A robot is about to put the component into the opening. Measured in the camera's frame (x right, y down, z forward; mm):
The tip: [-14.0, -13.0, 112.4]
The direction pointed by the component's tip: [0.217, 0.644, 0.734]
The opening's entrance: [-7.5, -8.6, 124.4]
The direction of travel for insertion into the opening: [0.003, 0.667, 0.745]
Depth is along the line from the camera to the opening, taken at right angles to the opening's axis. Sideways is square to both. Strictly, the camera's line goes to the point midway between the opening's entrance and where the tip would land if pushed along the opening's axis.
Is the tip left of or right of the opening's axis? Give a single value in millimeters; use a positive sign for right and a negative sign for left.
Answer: -7
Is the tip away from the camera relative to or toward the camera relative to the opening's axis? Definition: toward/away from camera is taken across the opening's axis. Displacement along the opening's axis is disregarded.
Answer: Toward
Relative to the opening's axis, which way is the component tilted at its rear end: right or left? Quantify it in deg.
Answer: 12 degrees left
